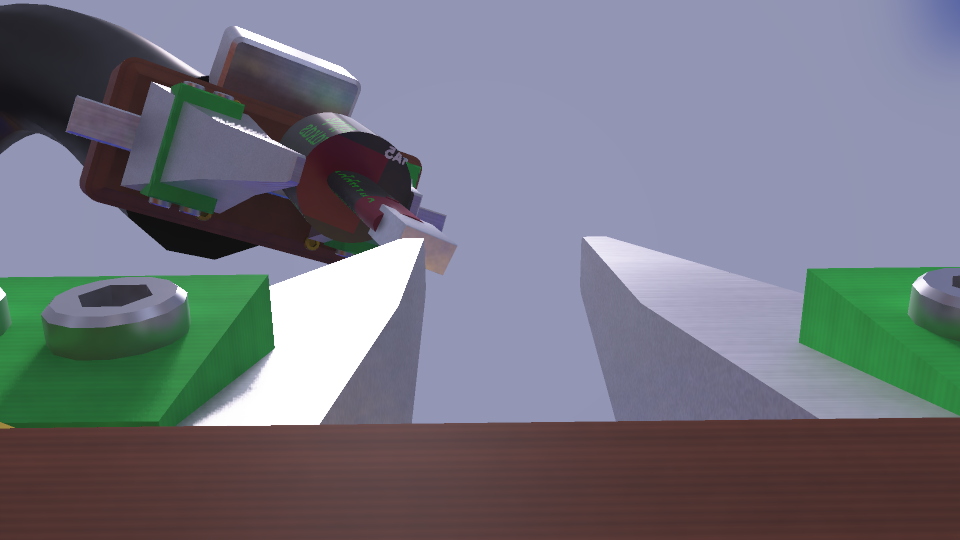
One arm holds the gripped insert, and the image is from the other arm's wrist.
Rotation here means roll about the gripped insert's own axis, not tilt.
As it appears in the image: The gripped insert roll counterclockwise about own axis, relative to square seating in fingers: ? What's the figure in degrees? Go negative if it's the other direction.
-5
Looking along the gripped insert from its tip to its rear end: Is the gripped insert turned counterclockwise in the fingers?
No
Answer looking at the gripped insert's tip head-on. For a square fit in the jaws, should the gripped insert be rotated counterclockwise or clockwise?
Counterclockwise
